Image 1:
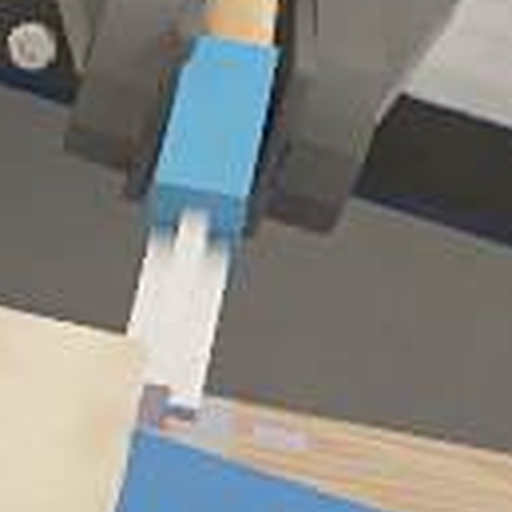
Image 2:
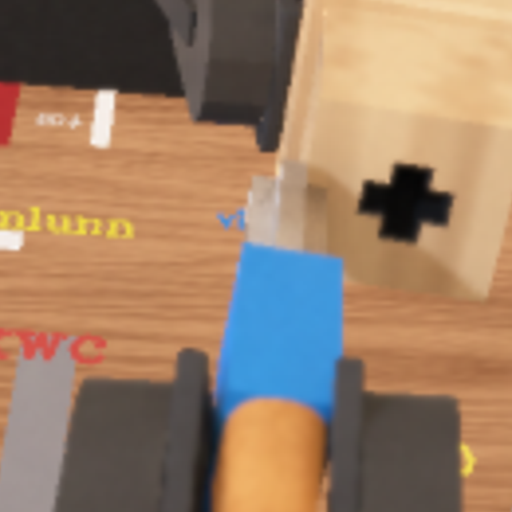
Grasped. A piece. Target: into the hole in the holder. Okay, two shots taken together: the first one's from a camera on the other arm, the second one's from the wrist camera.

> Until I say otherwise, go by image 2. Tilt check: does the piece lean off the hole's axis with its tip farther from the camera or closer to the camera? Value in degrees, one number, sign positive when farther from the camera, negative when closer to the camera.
-0.1

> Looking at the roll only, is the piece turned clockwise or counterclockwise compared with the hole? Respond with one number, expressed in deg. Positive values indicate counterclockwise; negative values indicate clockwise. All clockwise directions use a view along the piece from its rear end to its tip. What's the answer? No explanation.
-1.7

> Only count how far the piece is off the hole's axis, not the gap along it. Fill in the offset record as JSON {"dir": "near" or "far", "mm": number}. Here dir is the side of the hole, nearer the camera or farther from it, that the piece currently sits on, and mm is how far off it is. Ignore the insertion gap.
{"dir": "near", "mm": 1.0}
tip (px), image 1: (154, 407)
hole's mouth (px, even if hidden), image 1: (22, 383)
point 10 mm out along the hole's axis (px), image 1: (62, 252)
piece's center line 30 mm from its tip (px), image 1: (236, 47)
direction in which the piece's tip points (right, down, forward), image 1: [-0.23, 0.80, -0.56]
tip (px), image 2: (288, 191)
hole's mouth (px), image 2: (405, 203)
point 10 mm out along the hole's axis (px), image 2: (407, 292)
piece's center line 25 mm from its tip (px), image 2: (270, 448)
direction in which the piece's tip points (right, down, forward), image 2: [0.01, -0.49, 0.87]
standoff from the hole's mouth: 0.6 mm
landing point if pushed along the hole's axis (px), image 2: (288, 186)
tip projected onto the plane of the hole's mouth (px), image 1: (152, 415)
